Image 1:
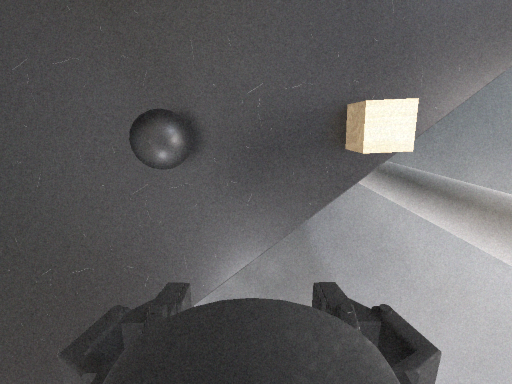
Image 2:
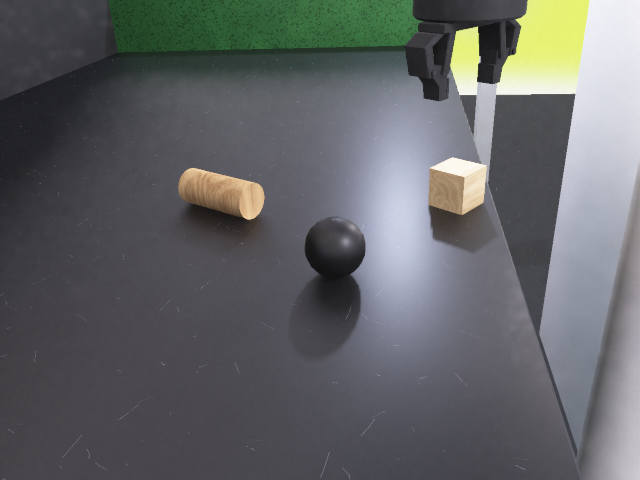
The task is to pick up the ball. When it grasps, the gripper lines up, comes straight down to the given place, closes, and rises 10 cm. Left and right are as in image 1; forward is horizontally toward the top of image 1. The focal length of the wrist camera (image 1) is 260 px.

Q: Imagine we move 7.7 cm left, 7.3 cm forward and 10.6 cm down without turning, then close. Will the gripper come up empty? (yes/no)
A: yes
